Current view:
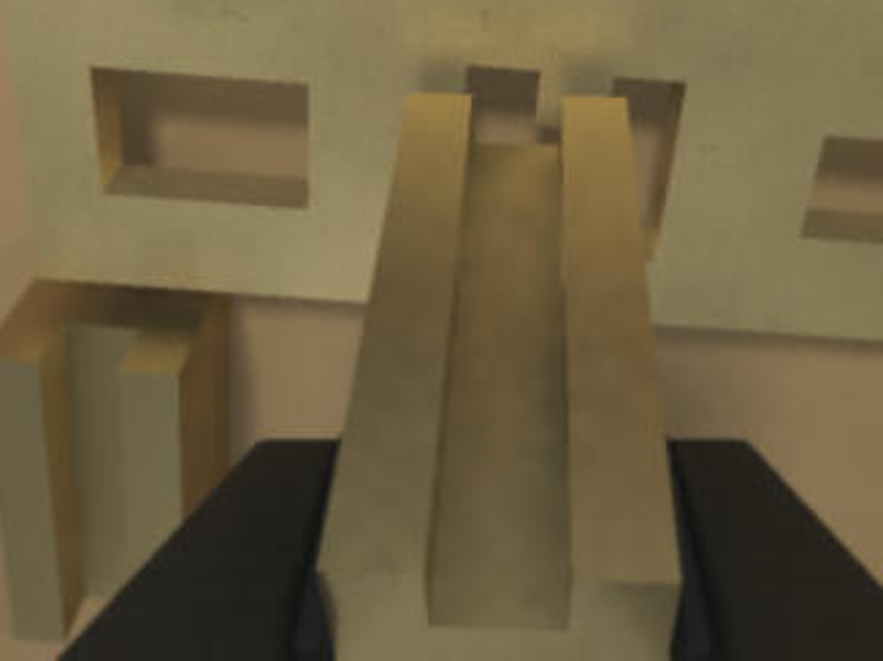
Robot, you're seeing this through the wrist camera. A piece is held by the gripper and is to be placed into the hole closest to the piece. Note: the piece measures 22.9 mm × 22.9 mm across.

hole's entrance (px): (565, 168)
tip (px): (516, 176)
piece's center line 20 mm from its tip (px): (511, 321)
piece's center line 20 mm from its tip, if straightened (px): (517, 291)
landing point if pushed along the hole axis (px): (516, 164)
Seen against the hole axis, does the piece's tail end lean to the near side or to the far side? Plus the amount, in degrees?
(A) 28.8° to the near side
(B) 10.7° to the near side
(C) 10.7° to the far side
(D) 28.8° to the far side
C
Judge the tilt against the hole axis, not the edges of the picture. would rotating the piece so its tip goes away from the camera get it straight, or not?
yes
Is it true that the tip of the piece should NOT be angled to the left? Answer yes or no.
no
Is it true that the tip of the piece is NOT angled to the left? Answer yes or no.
yes
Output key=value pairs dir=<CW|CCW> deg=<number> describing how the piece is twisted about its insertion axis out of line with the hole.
dir=CCW deg=4.9
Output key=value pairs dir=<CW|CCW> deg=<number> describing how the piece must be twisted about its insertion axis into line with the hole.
dir=CW deg=4.9
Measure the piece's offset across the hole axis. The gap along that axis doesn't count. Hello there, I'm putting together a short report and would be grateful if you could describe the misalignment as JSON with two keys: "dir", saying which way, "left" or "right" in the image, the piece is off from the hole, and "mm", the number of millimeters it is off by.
{"dir": "left", "mm": 5.5}
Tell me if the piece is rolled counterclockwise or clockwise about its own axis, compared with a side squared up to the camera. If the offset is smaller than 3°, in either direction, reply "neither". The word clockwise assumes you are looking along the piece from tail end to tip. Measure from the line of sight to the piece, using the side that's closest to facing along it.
neither
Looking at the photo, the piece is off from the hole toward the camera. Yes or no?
Yes
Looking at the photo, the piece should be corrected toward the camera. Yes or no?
No
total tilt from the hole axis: 10.9°
